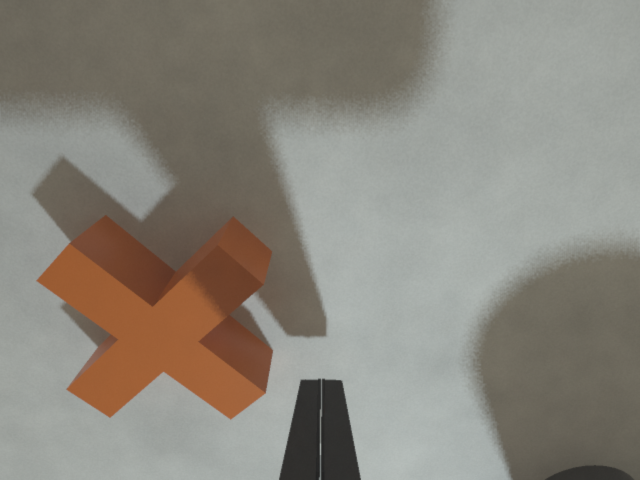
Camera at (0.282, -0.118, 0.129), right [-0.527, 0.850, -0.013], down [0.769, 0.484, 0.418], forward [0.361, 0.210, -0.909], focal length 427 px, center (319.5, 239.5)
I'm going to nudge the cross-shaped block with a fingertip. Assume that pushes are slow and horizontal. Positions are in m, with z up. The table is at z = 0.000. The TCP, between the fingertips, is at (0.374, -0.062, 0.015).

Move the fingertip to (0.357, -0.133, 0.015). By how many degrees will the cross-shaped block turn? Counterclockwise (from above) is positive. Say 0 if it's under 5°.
45
